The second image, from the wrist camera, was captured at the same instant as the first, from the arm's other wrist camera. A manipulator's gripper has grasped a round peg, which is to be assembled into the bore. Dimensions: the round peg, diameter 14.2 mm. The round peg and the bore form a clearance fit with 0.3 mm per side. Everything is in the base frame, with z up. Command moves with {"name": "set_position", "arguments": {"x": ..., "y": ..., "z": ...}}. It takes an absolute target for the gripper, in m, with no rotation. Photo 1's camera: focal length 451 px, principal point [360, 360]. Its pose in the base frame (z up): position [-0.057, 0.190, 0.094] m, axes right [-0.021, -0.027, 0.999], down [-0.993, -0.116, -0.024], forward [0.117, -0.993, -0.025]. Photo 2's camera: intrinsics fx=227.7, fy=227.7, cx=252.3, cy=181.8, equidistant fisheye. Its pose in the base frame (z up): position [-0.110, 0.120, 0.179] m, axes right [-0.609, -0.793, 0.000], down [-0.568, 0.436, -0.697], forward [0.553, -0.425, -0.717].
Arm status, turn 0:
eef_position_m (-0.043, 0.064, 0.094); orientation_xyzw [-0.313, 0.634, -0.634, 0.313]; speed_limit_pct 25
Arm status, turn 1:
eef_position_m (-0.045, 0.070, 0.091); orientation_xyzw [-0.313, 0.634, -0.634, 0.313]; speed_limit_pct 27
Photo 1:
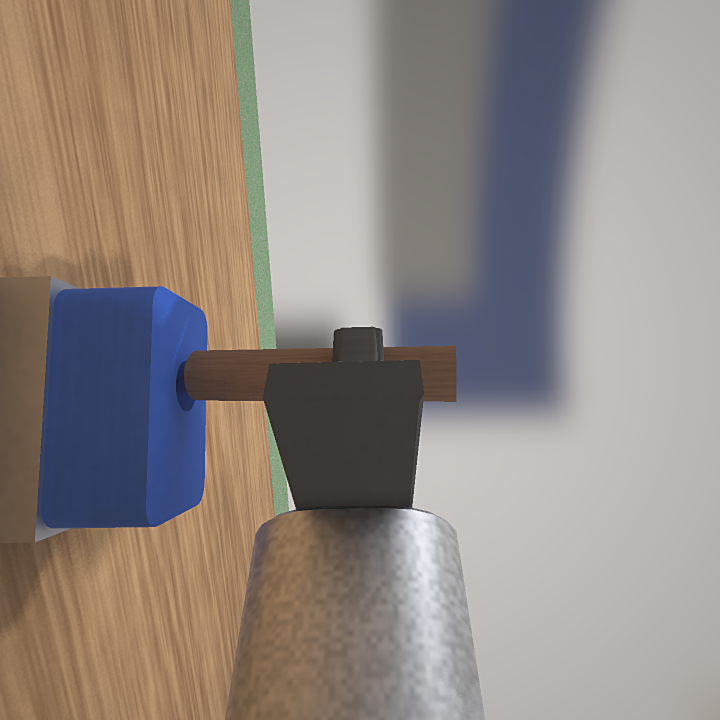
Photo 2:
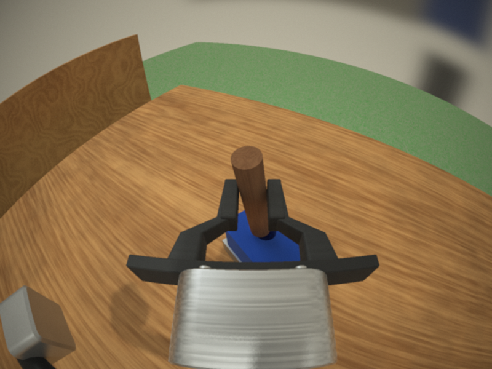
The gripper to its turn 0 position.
{"name": "set_position", "arguments": {"x": -0.043, "y": 0.064, "z": 0.094}}
